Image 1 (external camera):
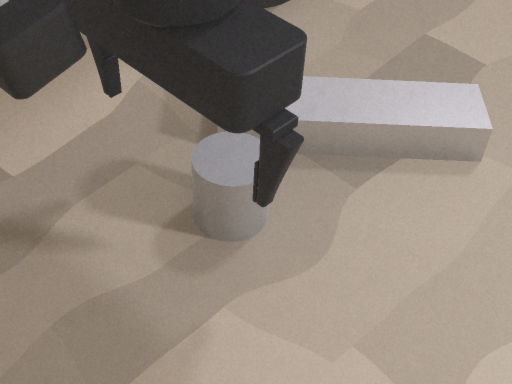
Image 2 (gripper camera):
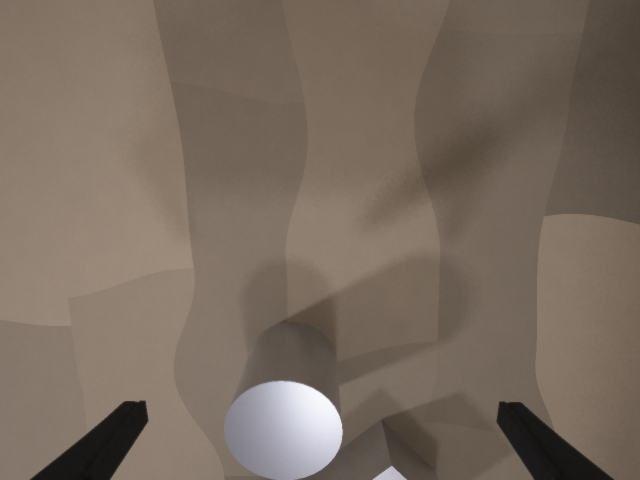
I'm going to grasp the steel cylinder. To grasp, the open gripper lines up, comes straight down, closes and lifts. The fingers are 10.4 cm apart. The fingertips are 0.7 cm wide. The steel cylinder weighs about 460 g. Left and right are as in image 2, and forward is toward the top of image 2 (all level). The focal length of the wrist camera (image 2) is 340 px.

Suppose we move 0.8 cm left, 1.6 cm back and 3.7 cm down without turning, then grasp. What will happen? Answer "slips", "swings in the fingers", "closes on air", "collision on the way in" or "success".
success

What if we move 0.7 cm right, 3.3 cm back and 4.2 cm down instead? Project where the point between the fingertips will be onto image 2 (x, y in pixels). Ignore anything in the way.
(336, 404)

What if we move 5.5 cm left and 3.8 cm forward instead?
(118, 289)

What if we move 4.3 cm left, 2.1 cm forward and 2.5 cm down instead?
(200, 308)

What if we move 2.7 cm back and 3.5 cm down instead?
(321, 404)

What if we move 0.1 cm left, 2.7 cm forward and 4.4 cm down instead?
(318, 273)
